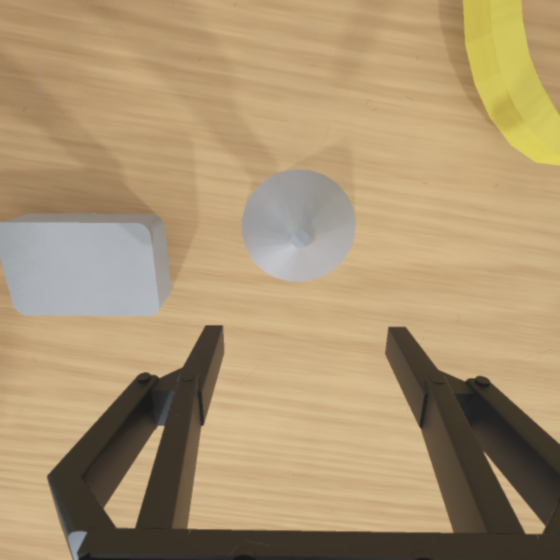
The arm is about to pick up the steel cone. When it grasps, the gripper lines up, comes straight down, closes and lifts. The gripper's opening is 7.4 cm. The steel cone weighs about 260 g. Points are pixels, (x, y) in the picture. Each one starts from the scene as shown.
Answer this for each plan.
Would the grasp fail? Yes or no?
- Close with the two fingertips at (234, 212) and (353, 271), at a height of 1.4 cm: Yes
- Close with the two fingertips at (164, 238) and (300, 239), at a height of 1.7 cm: Yes
